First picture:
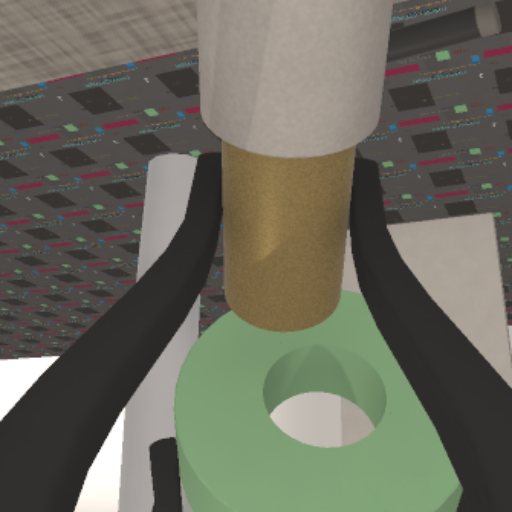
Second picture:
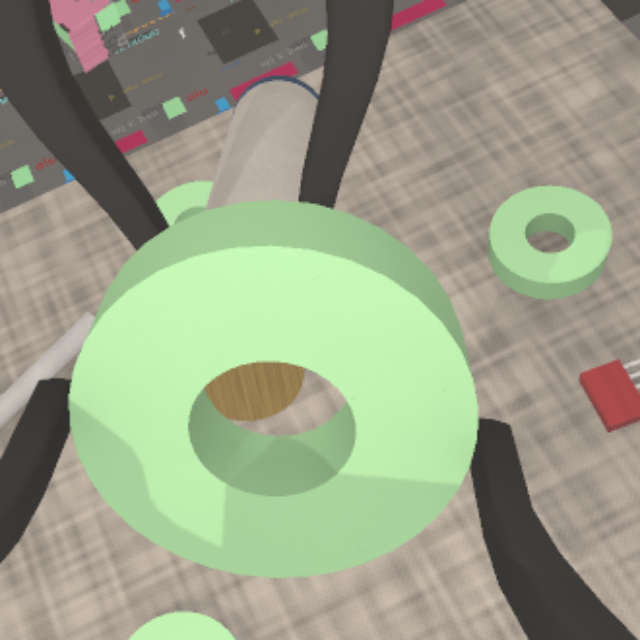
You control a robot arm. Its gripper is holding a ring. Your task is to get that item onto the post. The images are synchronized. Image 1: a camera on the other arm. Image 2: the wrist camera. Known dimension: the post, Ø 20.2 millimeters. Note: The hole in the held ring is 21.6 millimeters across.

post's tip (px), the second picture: (242, 370)
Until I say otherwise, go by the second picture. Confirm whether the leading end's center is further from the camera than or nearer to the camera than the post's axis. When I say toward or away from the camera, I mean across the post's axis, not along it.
nearer
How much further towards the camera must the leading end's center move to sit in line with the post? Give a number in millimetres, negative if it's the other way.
-11
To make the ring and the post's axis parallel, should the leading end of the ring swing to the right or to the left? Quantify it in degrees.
0°
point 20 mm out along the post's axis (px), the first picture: (279, 365)
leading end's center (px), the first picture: (324, 392)
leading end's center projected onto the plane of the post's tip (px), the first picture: (330, 327)
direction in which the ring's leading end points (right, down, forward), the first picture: [0.03, -0.84, -0.54]
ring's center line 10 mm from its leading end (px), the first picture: (321, 428)
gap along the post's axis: 16 mm
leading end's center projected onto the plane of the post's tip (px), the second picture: (282, 318)
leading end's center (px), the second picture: (277, 374)
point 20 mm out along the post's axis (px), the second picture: (230, 445)
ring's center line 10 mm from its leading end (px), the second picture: (273, 416)
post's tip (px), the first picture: (282, 287)
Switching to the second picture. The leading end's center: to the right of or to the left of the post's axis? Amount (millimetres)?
right, 5 mm
